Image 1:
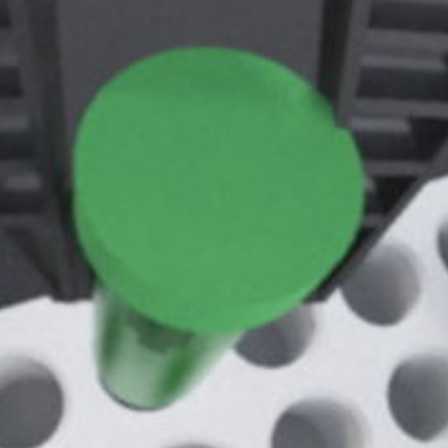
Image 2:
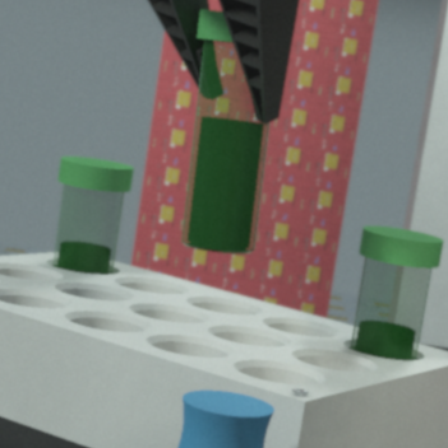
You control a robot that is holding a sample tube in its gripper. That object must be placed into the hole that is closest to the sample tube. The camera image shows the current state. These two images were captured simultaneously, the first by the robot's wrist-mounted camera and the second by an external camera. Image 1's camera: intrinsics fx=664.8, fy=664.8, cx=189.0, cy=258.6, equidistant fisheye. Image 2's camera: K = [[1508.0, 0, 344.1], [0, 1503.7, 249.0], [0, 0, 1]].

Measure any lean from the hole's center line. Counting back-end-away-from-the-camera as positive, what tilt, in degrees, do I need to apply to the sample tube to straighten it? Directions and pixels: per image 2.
-2 degrees
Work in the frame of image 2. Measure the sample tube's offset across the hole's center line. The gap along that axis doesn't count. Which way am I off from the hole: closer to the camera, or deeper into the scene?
Deeper into the scene.
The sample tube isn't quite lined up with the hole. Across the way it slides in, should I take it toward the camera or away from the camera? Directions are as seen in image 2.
toward
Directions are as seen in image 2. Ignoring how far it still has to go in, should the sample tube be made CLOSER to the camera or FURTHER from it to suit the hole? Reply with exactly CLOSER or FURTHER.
CLOSER
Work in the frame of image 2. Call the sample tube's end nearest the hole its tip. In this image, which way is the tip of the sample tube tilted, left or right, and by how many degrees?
Right, 2 degrees
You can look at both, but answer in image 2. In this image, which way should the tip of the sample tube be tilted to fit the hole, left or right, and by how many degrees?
Left, 2 degrees
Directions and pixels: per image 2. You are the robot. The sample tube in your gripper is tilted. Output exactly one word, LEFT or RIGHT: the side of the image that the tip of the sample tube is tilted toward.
RIGHT
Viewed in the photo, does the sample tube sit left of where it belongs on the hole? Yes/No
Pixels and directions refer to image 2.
No
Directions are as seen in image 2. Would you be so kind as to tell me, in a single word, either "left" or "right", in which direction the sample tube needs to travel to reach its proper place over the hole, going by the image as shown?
left
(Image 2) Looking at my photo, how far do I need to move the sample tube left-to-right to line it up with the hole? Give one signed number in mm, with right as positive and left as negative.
-4.1 mm
